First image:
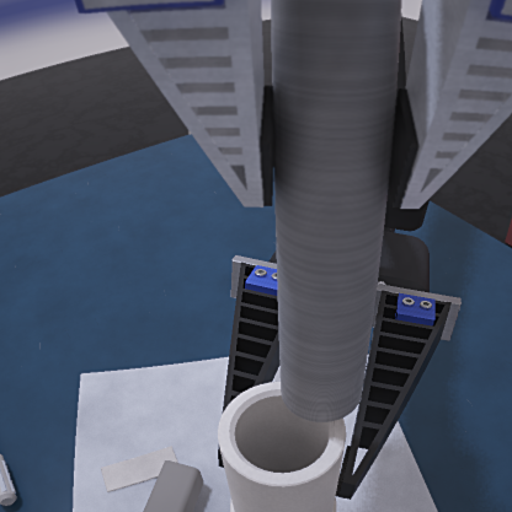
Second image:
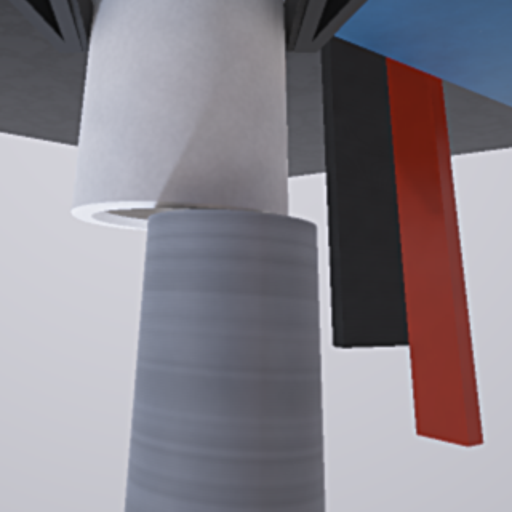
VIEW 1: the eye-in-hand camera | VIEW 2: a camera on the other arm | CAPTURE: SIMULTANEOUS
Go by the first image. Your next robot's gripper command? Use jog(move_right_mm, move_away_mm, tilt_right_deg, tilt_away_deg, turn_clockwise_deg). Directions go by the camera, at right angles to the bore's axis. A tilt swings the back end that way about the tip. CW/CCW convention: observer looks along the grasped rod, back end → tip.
jog(-9.9, -12.3, 1, -1, 0)
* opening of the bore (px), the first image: x=282, y=429
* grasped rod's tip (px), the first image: x=321, y=389
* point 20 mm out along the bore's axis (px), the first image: x=281, y=384
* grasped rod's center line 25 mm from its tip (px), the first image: x=325, y=324
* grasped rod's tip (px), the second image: x=231, y=224
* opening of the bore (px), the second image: x=179, y=221
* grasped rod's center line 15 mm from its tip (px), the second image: x=228, y=353
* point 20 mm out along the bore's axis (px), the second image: x=173, y=369
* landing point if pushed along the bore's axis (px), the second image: x=231, y=210
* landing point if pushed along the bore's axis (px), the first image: x=321, y=393
